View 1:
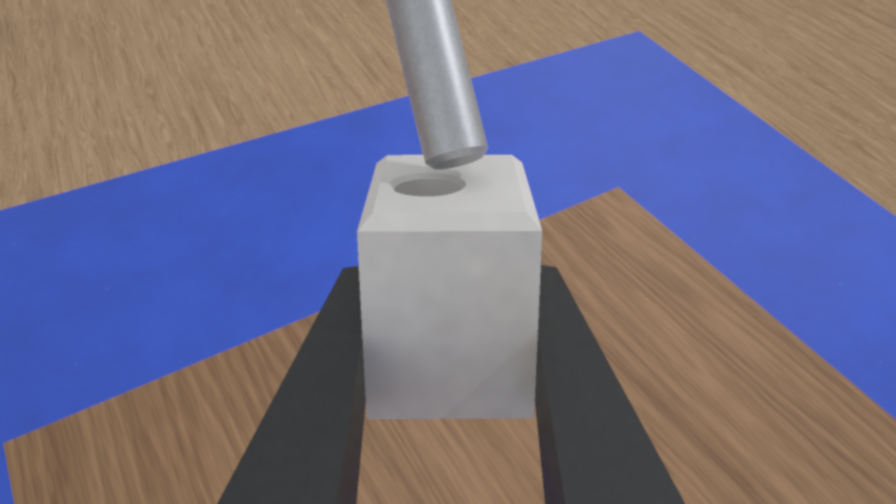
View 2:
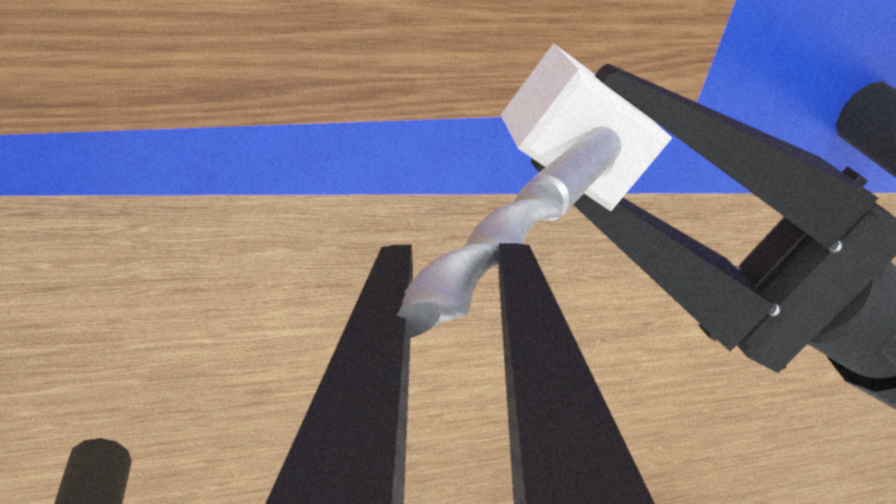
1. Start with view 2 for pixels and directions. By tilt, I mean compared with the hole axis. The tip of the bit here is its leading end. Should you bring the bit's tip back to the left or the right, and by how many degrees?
The left, 29°
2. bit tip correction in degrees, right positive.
-29
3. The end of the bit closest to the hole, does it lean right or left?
It leans right.
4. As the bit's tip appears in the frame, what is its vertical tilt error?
Tip tilted down
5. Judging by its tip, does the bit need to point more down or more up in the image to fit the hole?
up
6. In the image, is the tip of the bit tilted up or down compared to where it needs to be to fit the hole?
down
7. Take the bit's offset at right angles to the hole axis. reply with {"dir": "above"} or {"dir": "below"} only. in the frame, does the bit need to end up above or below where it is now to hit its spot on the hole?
{"dir": "below"}
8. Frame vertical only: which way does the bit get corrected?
Toward the bottom
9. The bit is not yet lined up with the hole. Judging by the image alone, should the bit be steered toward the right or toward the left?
Toward the left
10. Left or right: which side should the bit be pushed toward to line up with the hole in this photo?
left
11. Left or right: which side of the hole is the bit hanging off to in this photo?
right
